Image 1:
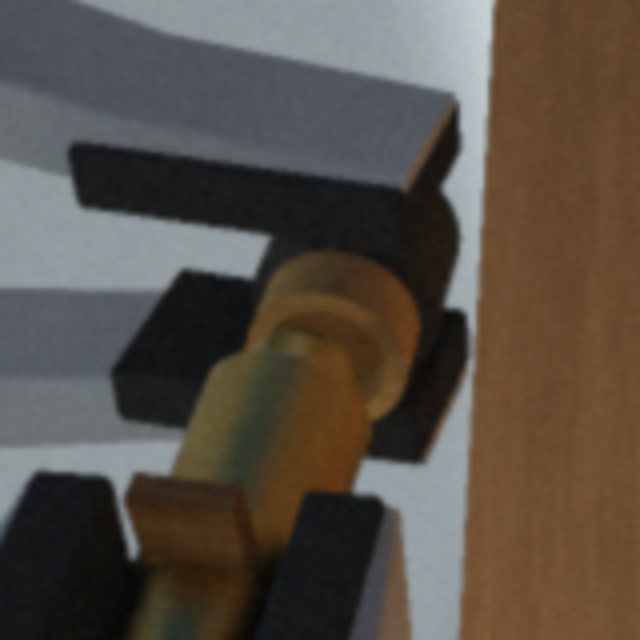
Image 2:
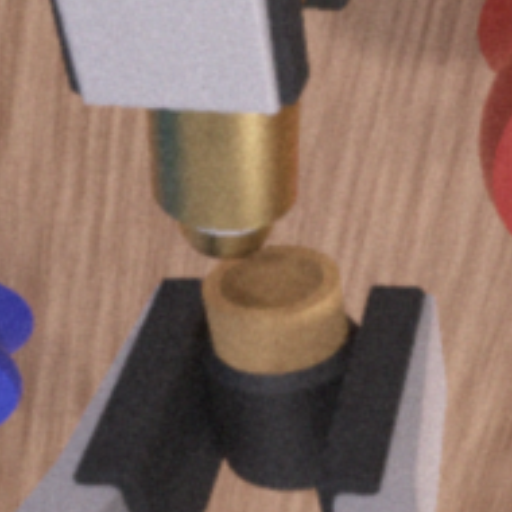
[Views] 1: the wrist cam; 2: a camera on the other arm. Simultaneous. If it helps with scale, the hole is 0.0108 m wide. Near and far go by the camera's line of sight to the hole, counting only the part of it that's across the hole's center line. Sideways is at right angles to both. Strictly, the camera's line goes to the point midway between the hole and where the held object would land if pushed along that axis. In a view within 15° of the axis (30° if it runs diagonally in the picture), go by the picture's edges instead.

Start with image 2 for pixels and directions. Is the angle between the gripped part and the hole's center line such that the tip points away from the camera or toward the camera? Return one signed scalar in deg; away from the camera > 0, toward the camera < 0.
7.7
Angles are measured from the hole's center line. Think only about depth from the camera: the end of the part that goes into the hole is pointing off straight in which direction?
Away from the camera
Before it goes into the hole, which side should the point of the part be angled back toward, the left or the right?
It should be angled back toward the right.
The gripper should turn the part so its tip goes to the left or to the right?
So the tip goes to the right.
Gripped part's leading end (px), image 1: (308, 360)
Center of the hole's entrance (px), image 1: (326, 362)
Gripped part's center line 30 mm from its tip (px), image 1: (205, 635)
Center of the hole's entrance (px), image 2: (271, 280)
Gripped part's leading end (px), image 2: (226, 236)
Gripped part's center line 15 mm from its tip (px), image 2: (224, 113)
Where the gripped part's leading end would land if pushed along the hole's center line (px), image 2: (234, 279)
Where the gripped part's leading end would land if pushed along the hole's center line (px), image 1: (321, 325)
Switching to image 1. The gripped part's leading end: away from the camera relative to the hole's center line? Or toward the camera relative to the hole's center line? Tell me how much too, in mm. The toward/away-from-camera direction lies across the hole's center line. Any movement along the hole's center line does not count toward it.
Toward, 3.6 mm
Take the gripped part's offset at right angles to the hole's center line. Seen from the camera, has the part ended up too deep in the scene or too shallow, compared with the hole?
Too shallow
